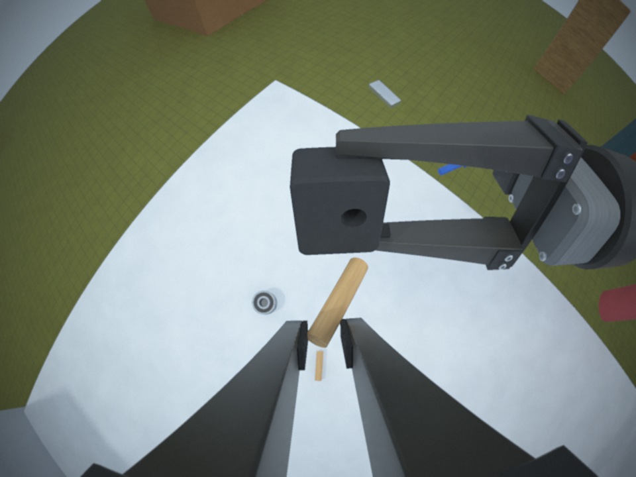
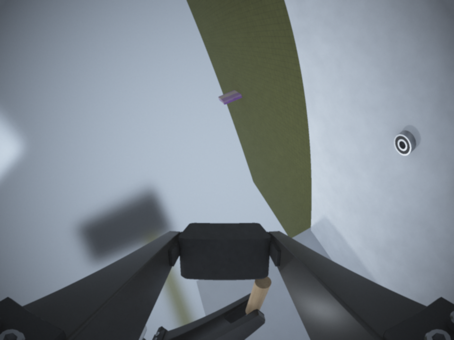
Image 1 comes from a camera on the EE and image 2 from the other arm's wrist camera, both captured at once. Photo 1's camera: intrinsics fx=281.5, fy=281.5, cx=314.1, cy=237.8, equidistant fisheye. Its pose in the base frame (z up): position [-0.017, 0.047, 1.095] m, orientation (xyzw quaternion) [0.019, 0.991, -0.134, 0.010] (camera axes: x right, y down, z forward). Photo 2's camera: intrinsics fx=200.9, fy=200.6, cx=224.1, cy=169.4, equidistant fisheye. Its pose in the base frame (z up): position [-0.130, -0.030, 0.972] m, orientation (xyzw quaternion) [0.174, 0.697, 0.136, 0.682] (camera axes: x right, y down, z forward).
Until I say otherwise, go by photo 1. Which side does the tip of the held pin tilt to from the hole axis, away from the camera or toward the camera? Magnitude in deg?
8° away
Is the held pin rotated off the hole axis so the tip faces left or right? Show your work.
Tip at (358, 264)
30 mm back along its center line: (327, 321)
If it were straight, that would be at (367, 329)
The difference has a component of 37.7 px left
At about 2.66 px/mm, that's 37.7 / 2.66 = 14.2 mm
Its back end leans asin(14.2 / 30) = 28° that way, so its tip points right
Final answer: right
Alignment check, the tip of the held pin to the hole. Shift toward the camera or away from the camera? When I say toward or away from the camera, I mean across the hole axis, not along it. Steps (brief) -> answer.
Photo 1: tip at (358, 264), hole at (353, 218)
Photo 2: tip at (263, 281), hole at (220, 270)
Let g be the gap along the axis, d the offset away from photo 1's camera, and s the offset to the right in photo 1
s ≈ -0.8 mm
In photo 1 it looks 20.2 mm out along the axis: 0.72 g + 0.7 d = 20.2
In photo 2 it looks 22.3 mm across the axis (right is positive): 0.98 d - 0.18 s = 22.3
Solving: g = 6.1 mm, d = 22.6 mm
Final answer: toward
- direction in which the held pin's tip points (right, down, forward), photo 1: [0.47, -0.65, 0.60]
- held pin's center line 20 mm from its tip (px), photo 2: (256, 298)
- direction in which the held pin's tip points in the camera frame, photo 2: [0.05, -0.90, -0.44]
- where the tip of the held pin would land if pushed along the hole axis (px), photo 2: (263, 271)
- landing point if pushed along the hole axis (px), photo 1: (357, 253)
